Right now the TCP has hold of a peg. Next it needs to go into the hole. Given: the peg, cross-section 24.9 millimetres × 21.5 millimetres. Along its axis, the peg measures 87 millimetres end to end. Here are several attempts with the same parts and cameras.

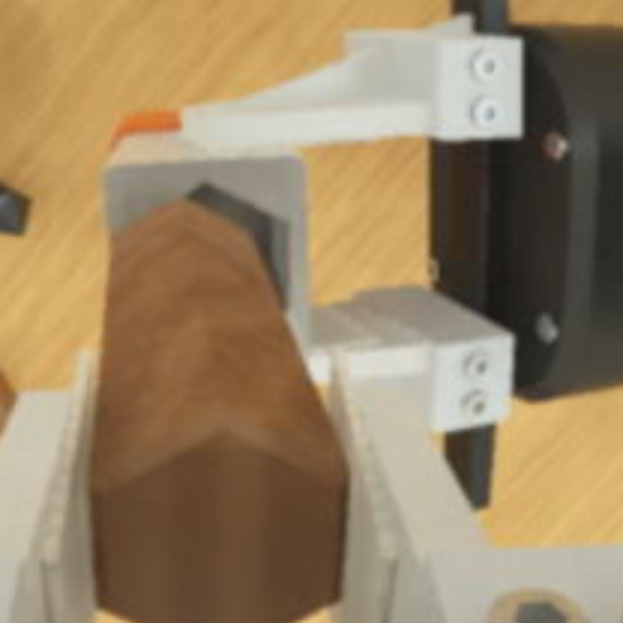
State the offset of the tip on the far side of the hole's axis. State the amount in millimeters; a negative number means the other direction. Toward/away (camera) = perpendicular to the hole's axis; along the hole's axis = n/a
-0.7
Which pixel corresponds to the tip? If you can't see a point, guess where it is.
(180, 268)

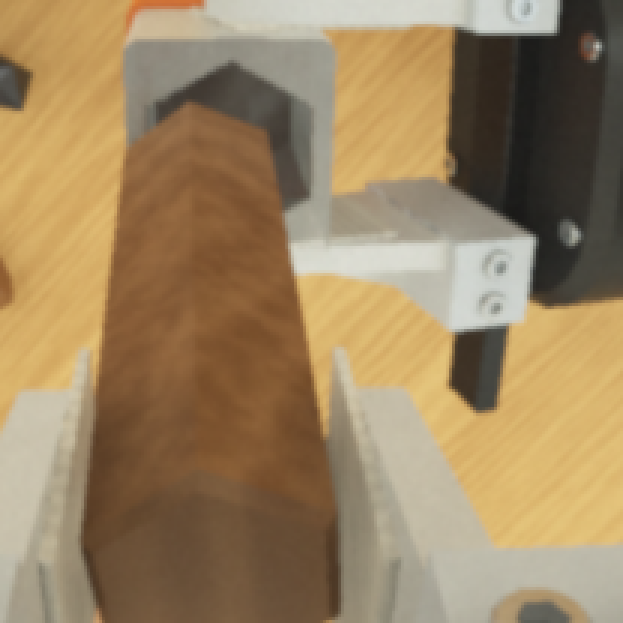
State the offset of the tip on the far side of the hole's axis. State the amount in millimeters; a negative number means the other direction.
+2.6
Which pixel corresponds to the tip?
(200, 173)

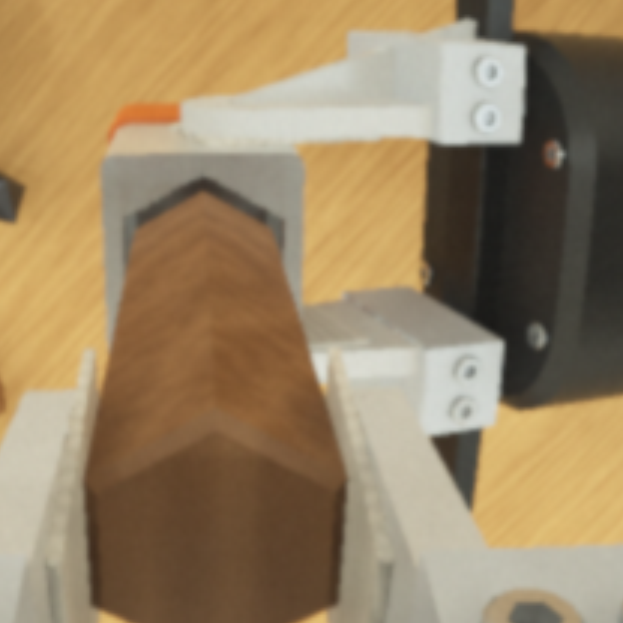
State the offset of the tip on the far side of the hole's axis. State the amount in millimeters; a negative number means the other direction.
0.0
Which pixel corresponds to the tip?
(203, 265)

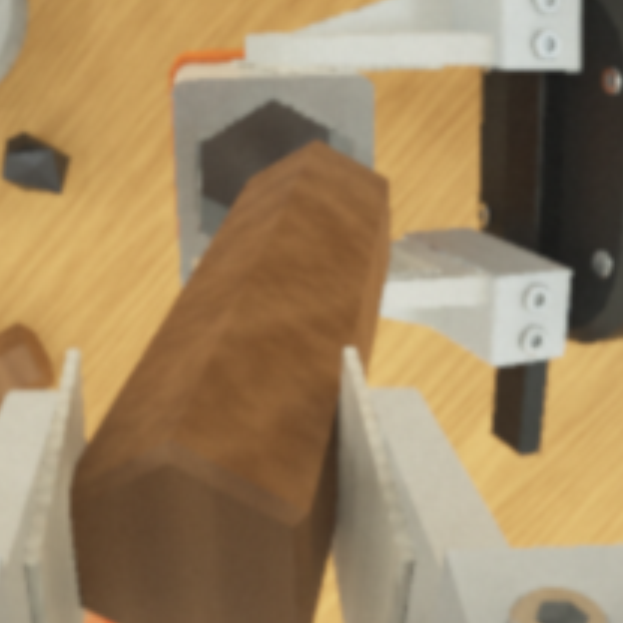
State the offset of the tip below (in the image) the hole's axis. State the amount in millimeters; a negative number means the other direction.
+2.7
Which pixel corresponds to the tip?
(322, 213)
